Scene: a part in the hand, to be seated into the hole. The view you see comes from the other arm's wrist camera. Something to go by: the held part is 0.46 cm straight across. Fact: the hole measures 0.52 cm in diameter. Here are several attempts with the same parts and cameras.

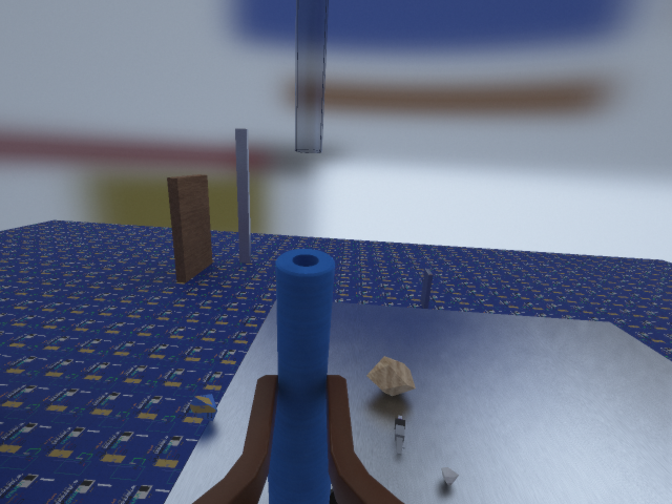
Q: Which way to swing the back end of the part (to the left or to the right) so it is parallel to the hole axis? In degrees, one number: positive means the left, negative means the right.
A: 0

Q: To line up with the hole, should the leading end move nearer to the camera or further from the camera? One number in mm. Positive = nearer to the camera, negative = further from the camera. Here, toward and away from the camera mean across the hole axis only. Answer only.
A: 0.0
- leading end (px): (308, 151)
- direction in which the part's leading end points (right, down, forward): [-0.06, 0.90, 0.43]
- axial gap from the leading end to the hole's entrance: 20.5 mm

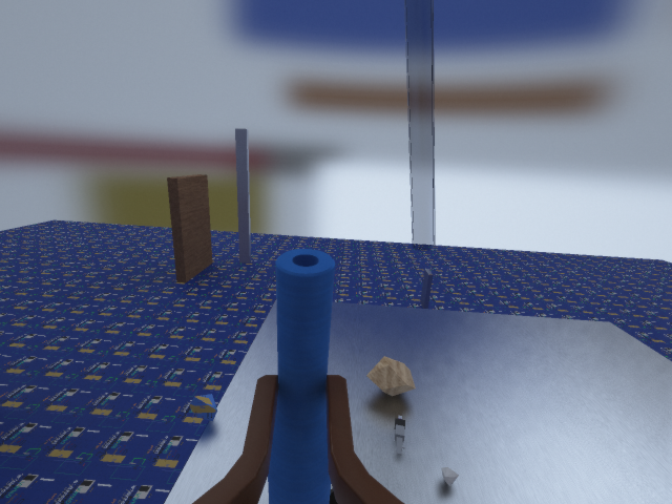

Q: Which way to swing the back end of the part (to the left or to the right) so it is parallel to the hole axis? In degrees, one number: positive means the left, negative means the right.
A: -11

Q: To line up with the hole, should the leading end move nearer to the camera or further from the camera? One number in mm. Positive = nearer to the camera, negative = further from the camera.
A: 7.0
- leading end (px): (423, 246)
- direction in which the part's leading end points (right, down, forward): [0.11, 0.94, 0.33]
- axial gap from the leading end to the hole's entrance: 2.6 mm

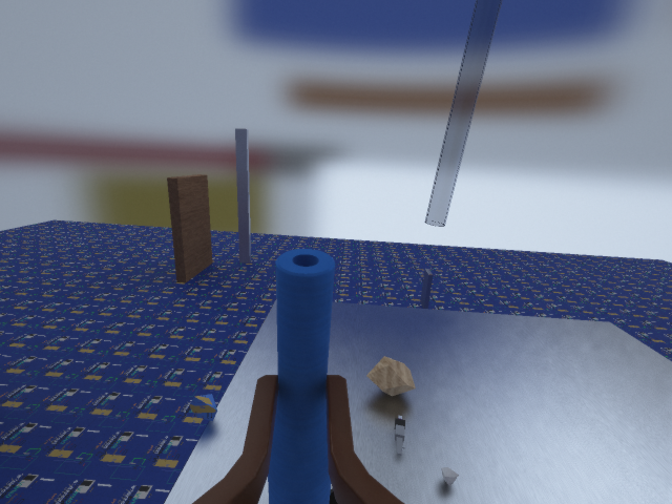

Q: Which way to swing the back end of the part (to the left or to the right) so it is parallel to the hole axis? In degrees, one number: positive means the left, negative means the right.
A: 3

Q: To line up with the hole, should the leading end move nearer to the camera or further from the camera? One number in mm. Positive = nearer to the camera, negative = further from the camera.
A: 17.9
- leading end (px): (434, 223)
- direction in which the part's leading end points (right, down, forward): [-0.12, 0.93, 0.35]
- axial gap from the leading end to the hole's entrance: 4.4 mm

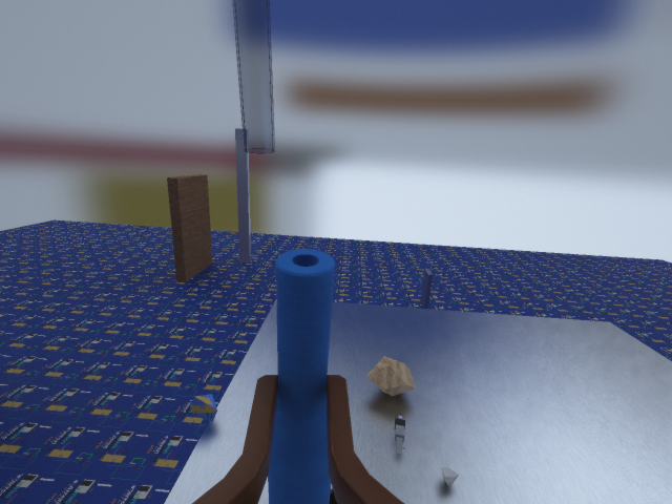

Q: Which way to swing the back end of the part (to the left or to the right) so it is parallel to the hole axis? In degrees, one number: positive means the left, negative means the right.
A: -1

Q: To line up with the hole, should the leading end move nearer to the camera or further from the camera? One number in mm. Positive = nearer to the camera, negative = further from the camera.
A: -4.5
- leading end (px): (259, 151)
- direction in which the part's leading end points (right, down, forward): [-0.05, 0.89, 0.44]
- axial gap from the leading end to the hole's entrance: 20.9 mm

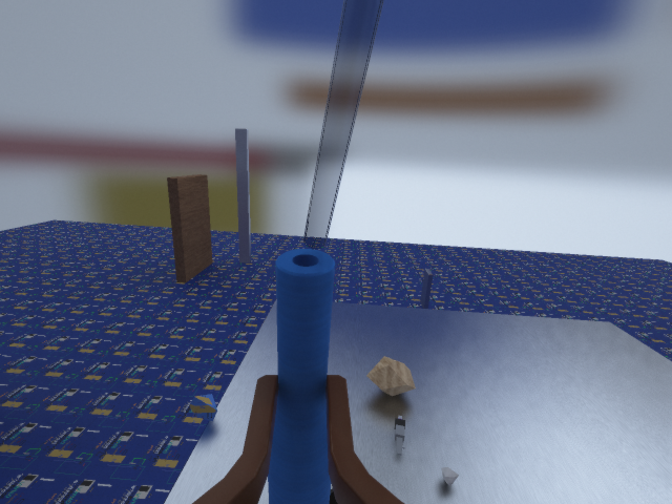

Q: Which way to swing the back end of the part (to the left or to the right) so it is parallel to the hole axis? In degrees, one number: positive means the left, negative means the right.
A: 7

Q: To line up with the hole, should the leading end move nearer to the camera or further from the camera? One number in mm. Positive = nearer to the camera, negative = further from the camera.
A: 2.7
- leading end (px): (314, 241)
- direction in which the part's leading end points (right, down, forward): [-0.19, 0.71, 0.68]
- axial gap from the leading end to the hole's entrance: 2.9 mm

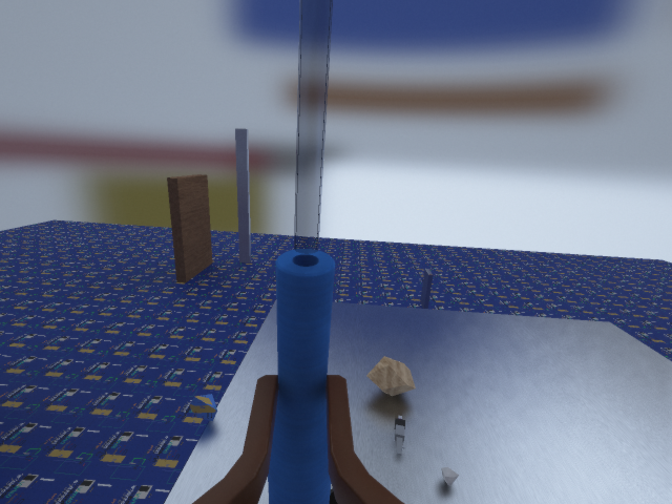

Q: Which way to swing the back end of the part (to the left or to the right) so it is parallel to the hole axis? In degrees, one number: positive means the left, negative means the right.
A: 1

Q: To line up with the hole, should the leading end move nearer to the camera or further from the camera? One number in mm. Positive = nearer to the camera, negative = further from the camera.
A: -1.4
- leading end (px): (306, 248)
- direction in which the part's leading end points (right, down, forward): [-0.08, 0.91, 0.41]
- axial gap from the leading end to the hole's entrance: 3.1 mm
